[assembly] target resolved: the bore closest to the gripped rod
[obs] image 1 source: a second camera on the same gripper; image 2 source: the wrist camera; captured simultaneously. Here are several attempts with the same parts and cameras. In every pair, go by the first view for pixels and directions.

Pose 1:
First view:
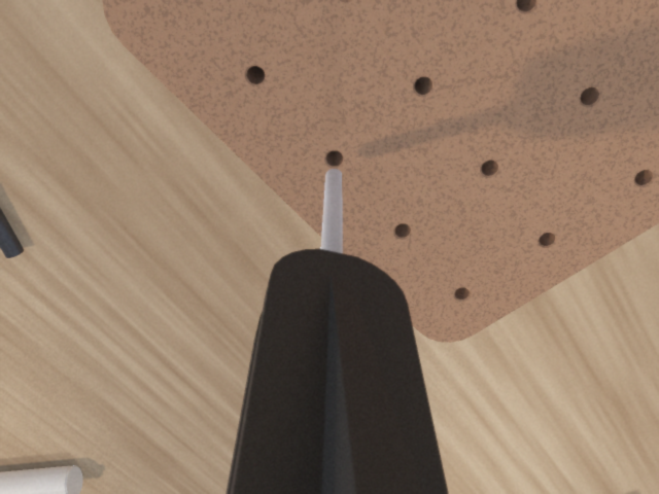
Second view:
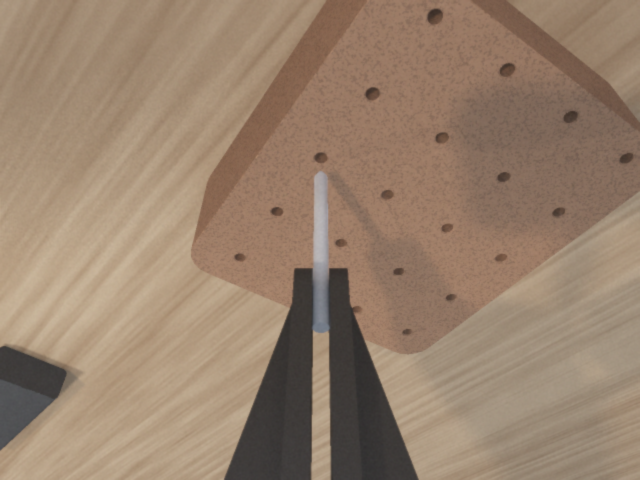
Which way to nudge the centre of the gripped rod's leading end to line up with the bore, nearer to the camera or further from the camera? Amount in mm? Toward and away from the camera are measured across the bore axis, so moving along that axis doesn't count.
0.0 mm
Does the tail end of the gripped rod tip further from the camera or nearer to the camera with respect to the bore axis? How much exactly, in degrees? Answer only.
0°
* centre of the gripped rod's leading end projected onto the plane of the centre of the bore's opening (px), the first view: (334, 159)
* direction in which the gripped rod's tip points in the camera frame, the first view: [0.02, -0.52, 0.85]

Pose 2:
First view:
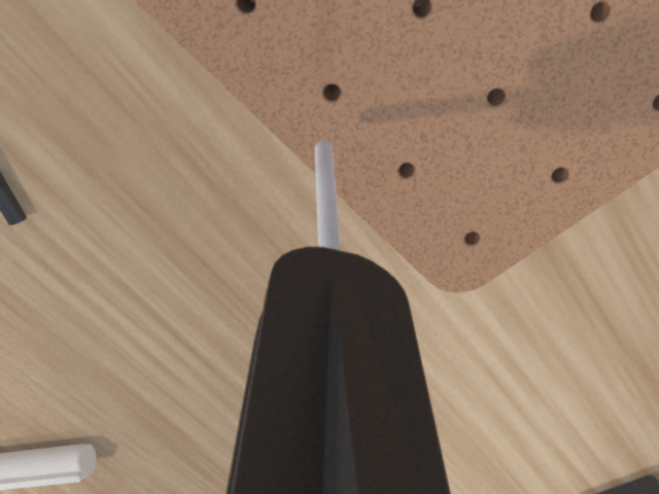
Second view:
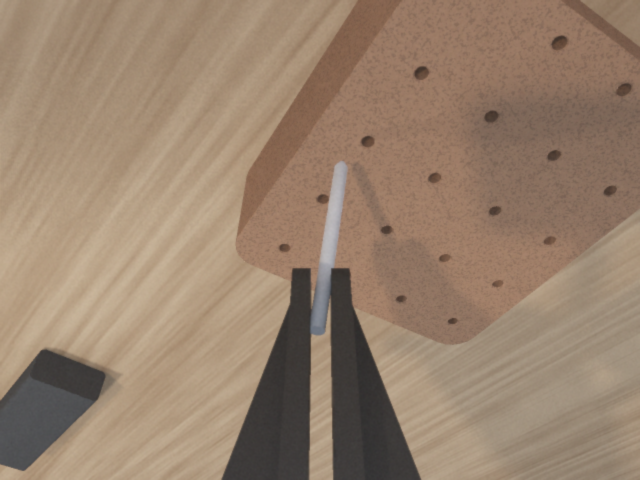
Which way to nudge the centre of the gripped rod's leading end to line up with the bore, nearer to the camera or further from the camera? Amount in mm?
nearer, 8.7 mm
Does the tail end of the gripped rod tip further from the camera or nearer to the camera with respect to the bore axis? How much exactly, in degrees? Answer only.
further, 8°
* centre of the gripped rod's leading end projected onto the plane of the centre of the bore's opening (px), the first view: (325, 127)
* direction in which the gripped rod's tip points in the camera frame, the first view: [-0.04, -0.64, 0.77]
